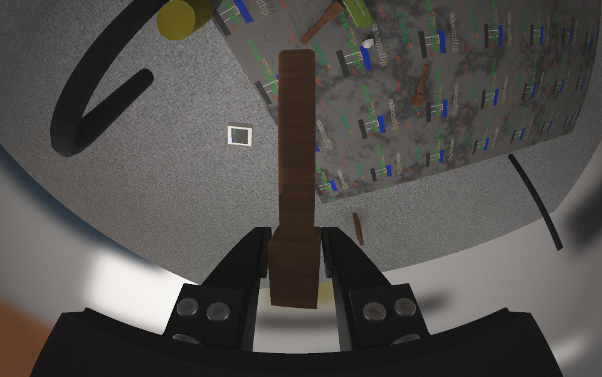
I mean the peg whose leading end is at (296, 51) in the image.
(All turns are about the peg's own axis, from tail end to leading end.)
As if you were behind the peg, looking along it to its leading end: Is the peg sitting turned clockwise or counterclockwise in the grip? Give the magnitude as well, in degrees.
counterclockwise, 7°
